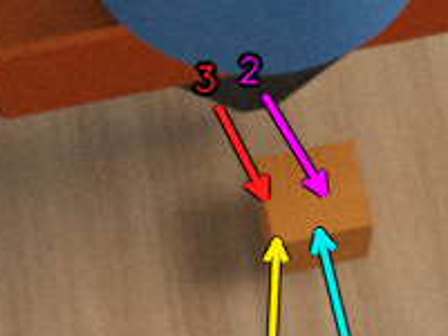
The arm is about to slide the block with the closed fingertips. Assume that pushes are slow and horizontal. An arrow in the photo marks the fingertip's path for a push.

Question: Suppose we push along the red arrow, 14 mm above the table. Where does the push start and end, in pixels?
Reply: From (218, 107) to (264, 197)

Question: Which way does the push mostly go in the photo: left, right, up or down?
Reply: down

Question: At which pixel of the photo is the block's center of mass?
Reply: (312, 208)

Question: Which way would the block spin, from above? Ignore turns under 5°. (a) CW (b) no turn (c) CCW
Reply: c
